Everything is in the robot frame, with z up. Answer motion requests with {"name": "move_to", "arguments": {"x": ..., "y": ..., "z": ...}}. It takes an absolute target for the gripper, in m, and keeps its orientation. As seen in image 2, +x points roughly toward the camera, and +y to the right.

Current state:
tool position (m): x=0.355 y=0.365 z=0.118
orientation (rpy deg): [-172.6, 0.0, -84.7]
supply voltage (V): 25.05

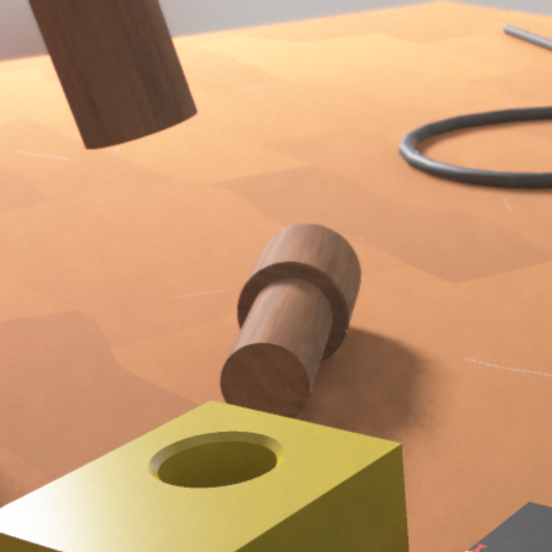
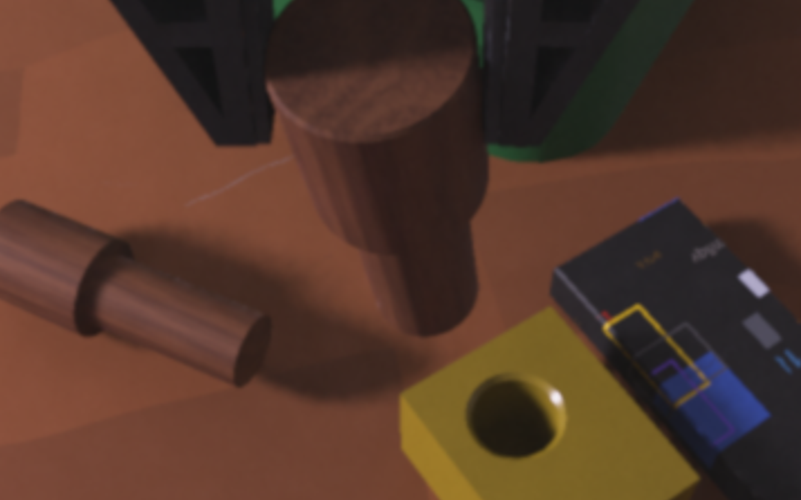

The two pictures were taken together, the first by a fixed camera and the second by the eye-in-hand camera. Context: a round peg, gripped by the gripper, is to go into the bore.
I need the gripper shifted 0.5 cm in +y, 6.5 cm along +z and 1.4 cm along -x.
{"name": "move_to", "arguments": {"x": 0.341, "y": 0.370, "z": 0.183}}
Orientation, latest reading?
[-172.6, 0.0, -84.7]
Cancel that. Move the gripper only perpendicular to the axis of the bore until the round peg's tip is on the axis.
{"name": "move_to", "arguments": {"x": 0.352, "y": 0.382, "z": 0.118}}
